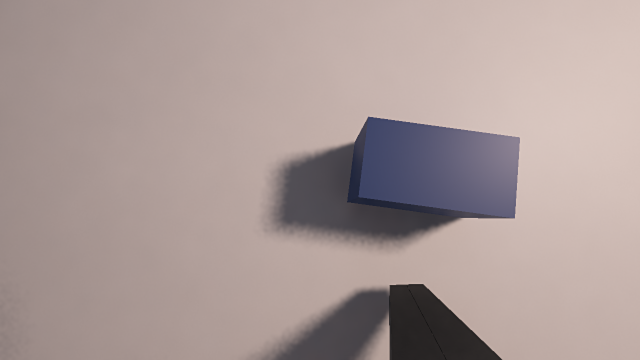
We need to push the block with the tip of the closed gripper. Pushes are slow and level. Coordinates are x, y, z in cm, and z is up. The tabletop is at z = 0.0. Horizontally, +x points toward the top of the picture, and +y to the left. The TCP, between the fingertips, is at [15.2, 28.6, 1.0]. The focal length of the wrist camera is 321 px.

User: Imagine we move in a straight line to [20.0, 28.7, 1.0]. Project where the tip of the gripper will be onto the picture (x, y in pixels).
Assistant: [397, 172]

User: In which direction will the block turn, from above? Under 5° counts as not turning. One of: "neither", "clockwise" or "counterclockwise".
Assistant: clockwise
